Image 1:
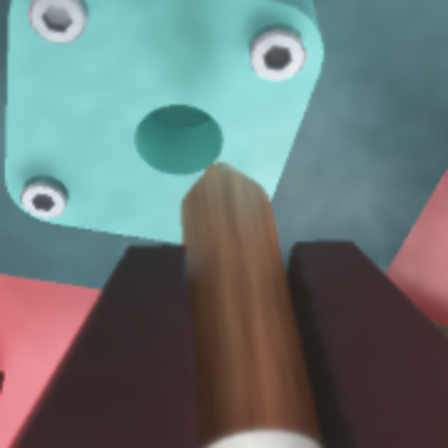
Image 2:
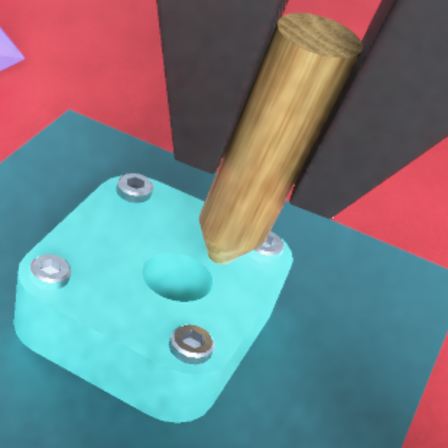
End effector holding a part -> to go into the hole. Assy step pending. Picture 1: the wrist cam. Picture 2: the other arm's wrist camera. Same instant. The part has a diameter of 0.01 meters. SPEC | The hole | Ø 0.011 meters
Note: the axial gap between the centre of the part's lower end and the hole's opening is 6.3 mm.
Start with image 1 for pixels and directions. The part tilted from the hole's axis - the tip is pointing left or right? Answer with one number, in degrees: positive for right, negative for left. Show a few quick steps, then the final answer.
Tip at [220, 173]
30 mm back along its center line: [252, 402]
If it were straight, that would be at [223, 402]
The difference has a component of 29.0 px right
At about 11.91 px/mm, that's 29.0 / 11.91 = 2.4 mm
Its back end leans asin(2.4 / 30) = 5° that way, so its tip points left
=> -5

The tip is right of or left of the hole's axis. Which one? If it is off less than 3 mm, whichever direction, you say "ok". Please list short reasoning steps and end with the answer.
Tip at [220, 173], hole at [178, 141]
Gap along the axis ≈ 6.3 mm
Pushed straight in, it lands at [219, 140]
Its miss has a component of 41.1 px right
Scale that way ≈ 8.13 px/mm
Offset = 41.1 / 8.13 = 5.1 mm
=> Right

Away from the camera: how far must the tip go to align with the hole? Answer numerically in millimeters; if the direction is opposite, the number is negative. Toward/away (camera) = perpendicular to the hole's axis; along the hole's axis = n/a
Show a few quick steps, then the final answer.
Image 1: tip at [220, 173], hole at [178, 141]
Image 2: tip at [219, 256], hole at [177, 276]
Let g be the gap along the axis, d the offset away from image 1's camera, and s the offset to the right in image 1
s ≈ 5.1 mm
In image 1 it looks 3.5 mm out along the axis: 0.61 g + 0.79 d - 0.04 s = 3.5
In image 2 it looks 4.5 mm out along the axis: 0.75 g - 0.66 d - 0.06 s = 4.5
Solving: g = 6.3 mm, d = -0.2 mm
=> 0.2
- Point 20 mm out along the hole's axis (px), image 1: [171, 260]
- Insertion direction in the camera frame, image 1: [0.07, -0.67, 0.74]
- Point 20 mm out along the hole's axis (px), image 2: [208, 170]
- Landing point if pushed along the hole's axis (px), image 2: [209, 286]

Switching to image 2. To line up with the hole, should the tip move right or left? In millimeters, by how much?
5.1 mm left

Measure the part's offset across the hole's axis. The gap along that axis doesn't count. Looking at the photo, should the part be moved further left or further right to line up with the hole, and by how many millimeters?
Further left, 5.1 mm
